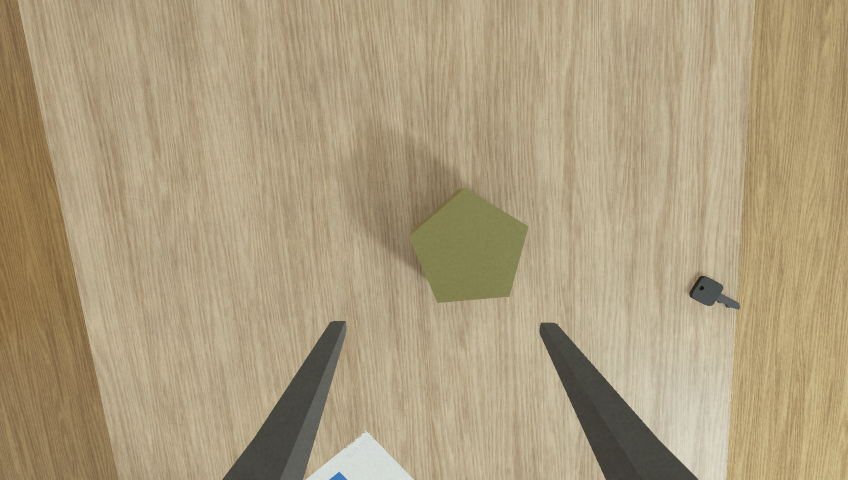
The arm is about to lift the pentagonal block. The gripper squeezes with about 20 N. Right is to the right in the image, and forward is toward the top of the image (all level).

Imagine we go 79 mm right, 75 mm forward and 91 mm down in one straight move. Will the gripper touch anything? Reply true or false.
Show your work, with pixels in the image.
Path of the gripper's tip: (443, 326) to (552, 165)
Height above the table: 135 mm to 45 mm
Nothing is in the way.
Answer: false
